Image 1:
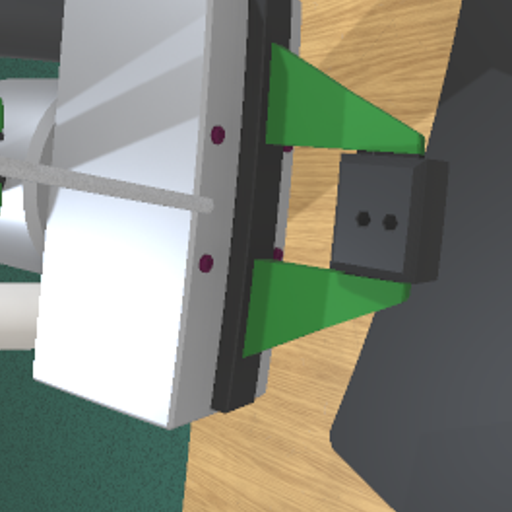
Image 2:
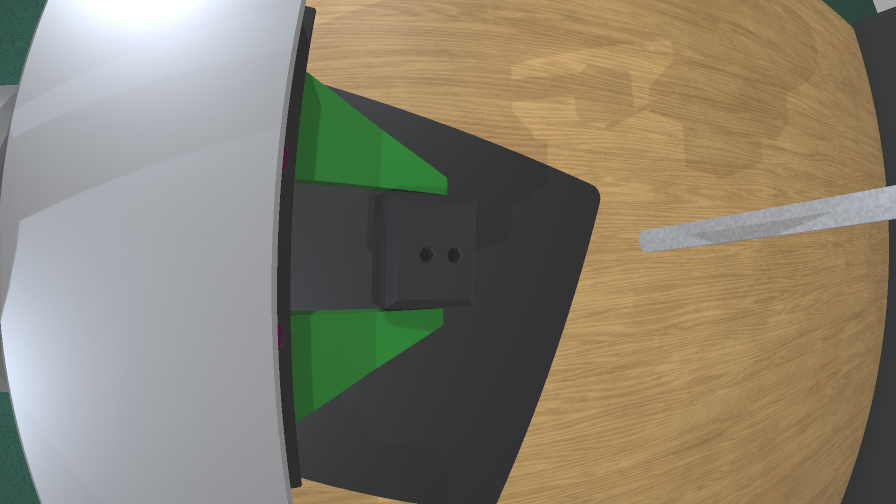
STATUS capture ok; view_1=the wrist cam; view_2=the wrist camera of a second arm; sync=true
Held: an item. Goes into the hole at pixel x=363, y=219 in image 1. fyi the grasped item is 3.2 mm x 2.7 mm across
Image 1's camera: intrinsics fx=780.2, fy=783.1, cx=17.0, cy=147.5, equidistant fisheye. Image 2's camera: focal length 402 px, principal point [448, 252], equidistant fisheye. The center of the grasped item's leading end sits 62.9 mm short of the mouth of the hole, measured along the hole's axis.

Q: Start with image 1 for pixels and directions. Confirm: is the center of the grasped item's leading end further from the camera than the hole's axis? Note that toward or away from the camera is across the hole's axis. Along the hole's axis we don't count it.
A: no
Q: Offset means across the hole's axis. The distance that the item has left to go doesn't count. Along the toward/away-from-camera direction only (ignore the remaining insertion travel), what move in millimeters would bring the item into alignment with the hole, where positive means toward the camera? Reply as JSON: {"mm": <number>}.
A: {"mm": -3.3}
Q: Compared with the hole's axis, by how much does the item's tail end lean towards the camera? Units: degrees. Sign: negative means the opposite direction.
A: 0.6
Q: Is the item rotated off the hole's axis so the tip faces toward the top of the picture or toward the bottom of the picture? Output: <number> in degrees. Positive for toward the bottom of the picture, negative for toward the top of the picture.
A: 6.1
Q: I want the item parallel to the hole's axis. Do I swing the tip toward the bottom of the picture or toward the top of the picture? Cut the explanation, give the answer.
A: up
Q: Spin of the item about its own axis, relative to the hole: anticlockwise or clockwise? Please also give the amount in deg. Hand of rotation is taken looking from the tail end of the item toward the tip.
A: 2.8° anticlockwise
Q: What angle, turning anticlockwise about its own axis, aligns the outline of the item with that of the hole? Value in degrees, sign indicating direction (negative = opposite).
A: -2.8
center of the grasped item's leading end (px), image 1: [208, 206]
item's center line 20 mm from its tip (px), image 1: [130, 191]
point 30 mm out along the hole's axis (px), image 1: [295, 220]
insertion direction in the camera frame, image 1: [0.82, 0.07, 0.56]
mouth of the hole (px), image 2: [427, 255]
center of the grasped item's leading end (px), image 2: [644, 241]
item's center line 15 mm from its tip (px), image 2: [752, 225]
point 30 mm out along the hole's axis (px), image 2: [489, 258]
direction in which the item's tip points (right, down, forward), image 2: [-0.43, 0.09, 0.90]
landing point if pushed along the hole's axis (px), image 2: [438, 244]
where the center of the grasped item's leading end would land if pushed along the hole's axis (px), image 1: [374, 208]
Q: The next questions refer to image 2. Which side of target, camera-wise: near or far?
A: Far.
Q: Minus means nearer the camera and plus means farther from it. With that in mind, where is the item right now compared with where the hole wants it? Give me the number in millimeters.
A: +3.1 mm
